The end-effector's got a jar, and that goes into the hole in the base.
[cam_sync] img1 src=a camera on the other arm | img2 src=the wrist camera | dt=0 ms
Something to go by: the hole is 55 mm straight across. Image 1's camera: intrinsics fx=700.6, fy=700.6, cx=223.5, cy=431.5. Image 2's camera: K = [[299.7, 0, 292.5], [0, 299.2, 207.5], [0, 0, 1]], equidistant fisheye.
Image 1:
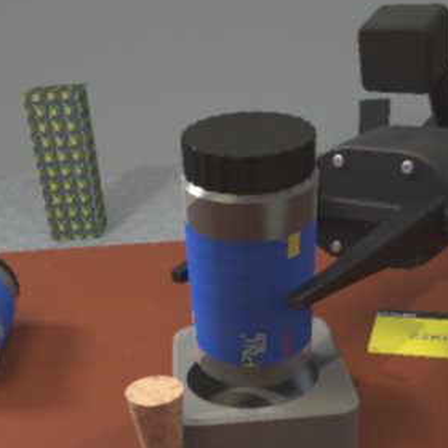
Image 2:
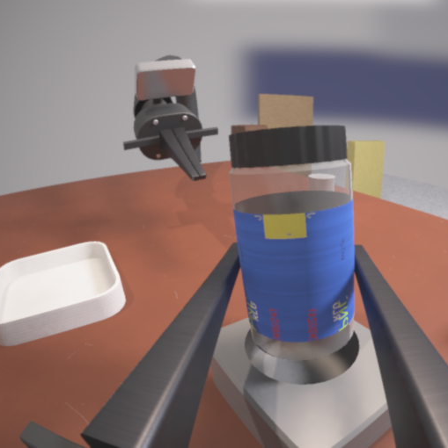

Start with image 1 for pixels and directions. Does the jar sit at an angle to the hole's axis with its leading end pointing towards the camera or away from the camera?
away
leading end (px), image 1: (253, 355)
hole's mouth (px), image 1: (252, 373)
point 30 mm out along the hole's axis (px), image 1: (248, 306)
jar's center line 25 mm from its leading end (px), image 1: (252, 301)
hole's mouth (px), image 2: (302, 341)
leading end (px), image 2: (302, 331)
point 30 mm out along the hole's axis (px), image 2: (304, 290)
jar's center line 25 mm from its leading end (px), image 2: (298, 283)
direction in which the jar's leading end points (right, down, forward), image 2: [0.08, 0.98, 0.21]
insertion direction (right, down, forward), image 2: [-0.01, 0.95, 0.30]
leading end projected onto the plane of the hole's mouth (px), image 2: (302, 343)
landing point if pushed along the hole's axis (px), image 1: (254, 372)

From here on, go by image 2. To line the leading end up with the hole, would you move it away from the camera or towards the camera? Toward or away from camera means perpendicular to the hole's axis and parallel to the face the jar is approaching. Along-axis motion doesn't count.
away

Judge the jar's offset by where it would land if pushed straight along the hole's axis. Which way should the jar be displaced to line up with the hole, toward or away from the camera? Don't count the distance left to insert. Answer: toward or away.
away

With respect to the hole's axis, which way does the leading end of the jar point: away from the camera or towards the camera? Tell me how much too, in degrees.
5 degrees towards

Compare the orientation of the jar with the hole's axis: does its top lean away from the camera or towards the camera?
away
